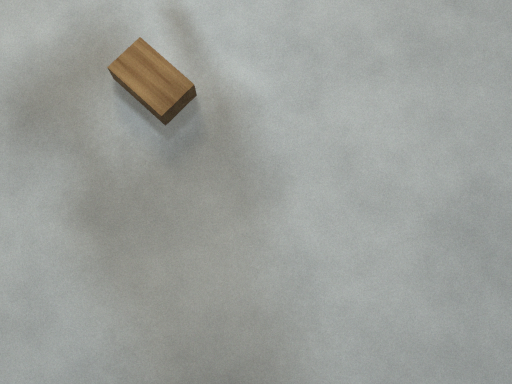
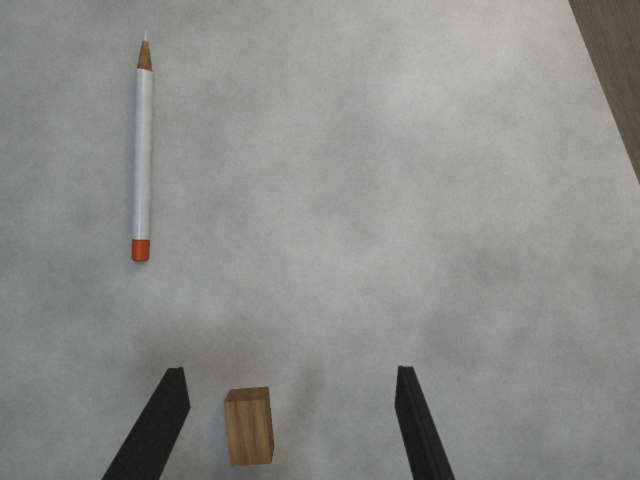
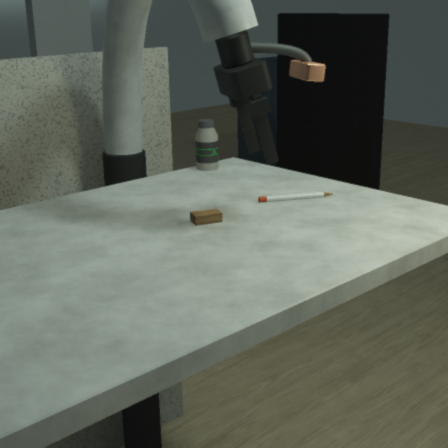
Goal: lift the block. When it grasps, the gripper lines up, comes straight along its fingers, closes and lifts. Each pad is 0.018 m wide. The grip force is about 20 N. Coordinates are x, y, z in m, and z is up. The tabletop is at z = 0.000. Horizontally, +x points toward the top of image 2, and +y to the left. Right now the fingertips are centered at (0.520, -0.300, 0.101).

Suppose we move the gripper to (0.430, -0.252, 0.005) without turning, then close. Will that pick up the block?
Yes.

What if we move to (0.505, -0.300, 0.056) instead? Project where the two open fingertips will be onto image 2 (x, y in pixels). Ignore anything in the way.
(226, 366) and (373, 365)

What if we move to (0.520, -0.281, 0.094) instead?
(142, 377) and (338, 375)

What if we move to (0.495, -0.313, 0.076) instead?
(243, 411) and (411, 410)

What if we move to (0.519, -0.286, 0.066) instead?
(185, 347) and (345, 346)

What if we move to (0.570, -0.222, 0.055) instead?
(54, 232) and (207, 231)

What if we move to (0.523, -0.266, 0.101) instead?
(87, 379) and (296, 377)

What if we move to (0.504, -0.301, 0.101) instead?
(190, 432) and (396, 430)
